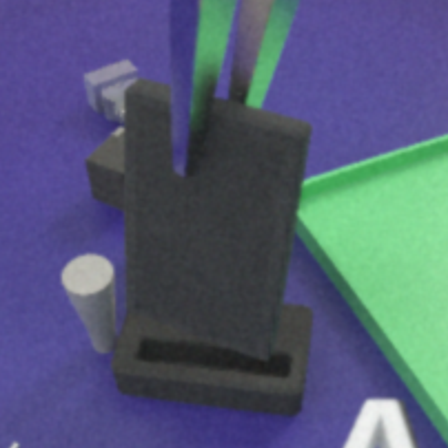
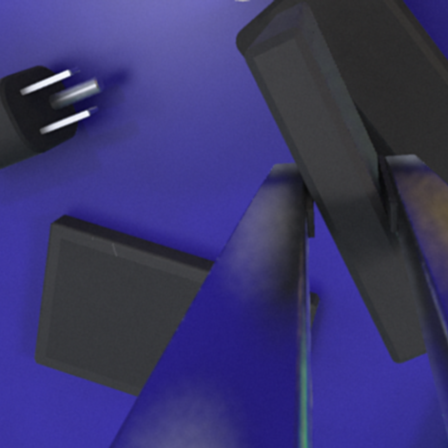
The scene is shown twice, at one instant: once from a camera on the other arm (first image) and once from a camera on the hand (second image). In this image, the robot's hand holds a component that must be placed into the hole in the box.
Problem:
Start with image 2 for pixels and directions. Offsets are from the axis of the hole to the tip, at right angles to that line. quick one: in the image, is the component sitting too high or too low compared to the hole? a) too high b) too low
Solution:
a
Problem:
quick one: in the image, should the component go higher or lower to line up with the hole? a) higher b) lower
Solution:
b
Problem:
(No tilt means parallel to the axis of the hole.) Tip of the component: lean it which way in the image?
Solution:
Right
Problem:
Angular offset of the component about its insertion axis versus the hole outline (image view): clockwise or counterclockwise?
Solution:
clockwise
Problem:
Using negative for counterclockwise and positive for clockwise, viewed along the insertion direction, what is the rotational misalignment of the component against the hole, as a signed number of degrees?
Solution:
+14°
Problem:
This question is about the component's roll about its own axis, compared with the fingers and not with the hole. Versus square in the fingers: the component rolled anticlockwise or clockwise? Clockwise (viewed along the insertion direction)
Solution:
anticlockwise
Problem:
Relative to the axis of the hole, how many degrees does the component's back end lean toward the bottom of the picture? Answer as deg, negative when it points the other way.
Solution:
-3
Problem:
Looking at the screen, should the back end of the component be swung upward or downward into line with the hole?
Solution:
downward
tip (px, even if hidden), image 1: [199, 330]
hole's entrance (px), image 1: [213, 356]
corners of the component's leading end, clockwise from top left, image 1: [137, 301], [271, 349], [264, 360], [129, 311]
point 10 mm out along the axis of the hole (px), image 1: [211, 341]
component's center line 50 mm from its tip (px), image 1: [206, 224]
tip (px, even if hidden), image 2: [336, 109]
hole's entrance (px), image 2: [344, 123]
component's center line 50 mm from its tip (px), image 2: [342, 148]
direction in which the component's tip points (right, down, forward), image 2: [0.01, -0.32, 0.95]
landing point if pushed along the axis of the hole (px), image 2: [343, 100]
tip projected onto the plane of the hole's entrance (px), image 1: [200, 346]
